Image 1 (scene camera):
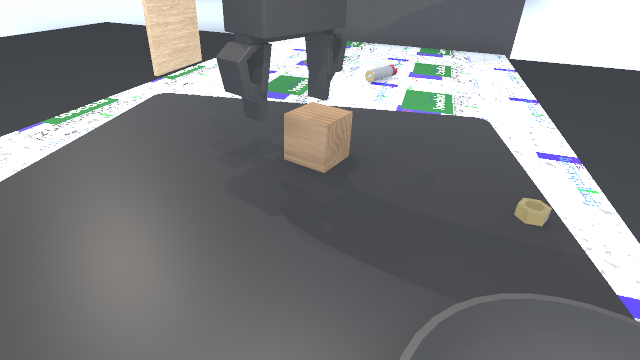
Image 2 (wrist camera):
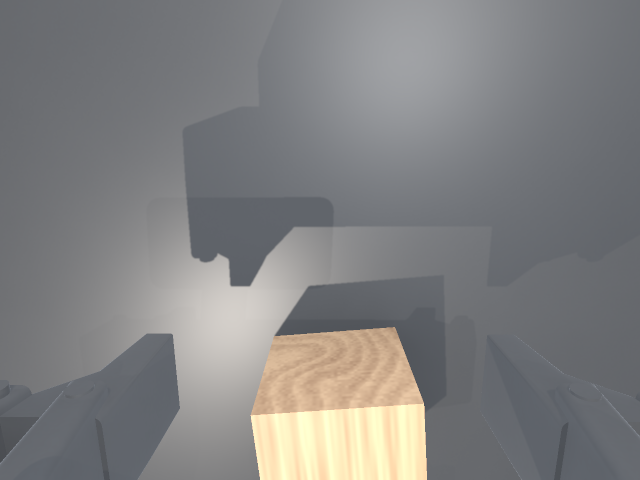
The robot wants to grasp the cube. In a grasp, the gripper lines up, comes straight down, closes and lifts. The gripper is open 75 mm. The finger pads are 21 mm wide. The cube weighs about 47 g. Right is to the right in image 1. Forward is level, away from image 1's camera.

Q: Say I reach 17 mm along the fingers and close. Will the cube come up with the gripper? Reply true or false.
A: false
